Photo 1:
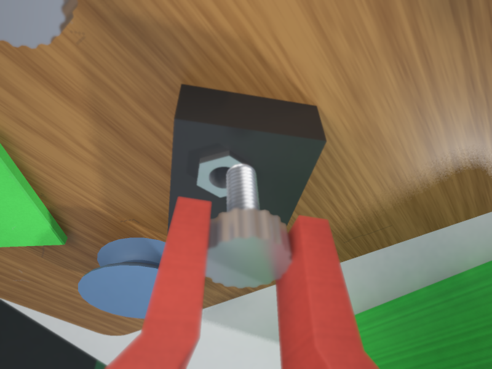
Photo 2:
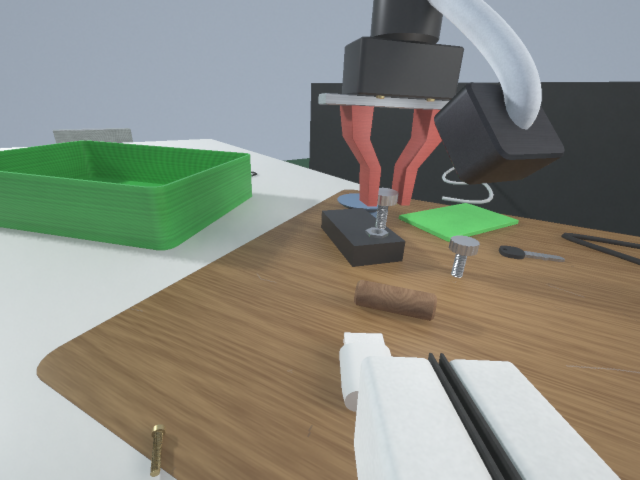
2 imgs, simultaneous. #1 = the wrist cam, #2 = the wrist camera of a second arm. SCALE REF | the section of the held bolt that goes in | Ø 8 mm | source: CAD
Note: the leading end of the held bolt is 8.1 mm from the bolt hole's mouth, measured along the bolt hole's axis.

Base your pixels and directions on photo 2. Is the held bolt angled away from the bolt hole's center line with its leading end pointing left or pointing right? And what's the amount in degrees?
0°

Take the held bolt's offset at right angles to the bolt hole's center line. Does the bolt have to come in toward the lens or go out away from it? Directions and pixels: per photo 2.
out

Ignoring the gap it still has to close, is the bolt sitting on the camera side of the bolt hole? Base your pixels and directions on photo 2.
Yes

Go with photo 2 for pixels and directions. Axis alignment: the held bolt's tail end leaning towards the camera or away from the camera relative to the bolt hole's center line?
Towards

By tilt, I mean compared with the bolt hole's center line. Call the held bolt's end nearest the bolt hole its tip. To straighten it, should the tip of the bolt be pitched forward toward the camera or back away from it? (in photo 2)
The tip should be pitched forward toward the camera.
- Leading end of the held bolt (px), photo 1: [241, 174]
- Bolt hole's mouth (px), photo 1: [224, 177]
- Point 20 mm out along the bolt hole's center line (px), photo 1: [222, 232]
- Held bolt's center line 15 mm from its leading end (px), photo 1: [243, 217]
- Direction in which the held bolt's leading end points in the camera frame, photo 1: [-0.05, -0.69, 0.72]
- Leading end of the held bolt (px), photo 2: [380, 227]
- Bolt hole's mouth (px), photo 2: [376, 231]
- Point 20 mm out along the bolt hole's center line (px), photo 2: [379, 207]
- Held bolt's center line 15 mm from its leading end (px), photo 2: [382, 208]
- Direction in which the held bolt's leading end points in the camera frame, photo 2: [-0.03, 0.89, 0.46]
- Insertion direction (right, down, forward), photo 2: [-0.04, 0.91, 0.41]
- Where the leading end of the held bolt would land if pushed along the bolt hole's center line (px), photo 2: [379, 236]
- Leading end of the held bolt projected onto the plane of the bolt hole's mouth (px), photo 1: [240, 154]

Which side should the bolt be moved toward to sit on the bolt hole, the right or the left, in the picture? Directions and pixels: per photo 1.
left

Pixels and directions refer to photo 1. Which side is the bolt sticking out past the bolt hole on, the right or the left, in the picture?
right
